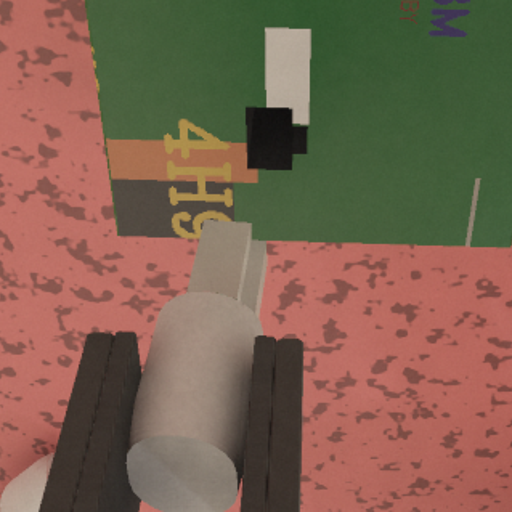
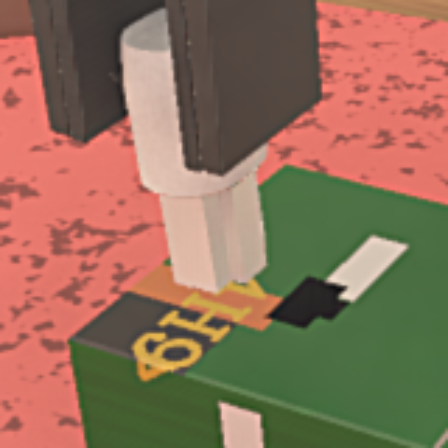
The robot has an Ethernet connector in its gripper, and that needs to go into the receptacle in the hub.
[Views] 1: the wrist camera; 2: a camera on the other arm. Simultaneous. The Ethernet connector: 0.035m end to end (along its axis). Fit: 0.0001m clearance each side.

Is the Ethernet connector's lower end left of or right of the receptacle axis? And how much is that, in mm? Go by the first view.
left, 4.1 mm
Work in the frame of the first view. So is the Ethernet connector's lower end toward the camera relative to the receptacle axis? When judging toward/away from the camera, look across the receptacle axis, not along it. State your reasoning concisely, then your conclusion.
The first view: leading end at (229, 249), receptacle at (269, 139)
The second view: leading end at (221, 267), receptacle at (307, 301)
Let g be the gap along the axis, d the offset away from the first view's camera, and s the offset to the right in the first view
s ≈ -4.1 mm
In the first view it looks 16.2 mm out along the axis: 0.64 g + 0.77 d + 0.02 s = 16.2
In the second view it looks 5.4 mm out along the axis: 0.83 g - 0.43 d - 0.36 s = 5.4
Solving: g = 11.0 mm, d = 12.0 mm
Final answer: no
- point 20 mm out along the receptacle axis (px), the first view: (260, 238)
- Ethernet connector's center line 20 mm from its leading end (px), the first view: (205, 367)
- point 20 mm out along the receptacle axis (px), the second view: (298, 179)
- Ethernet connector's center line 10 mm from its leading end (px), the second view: (211, 202)
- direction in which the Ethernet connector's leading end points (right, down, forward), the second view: [0.03, 0.86, 0.50]
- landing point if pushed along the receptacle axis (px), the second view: (228, 335)
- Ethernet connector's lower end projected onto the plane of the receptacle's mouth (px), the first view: (235, 196)
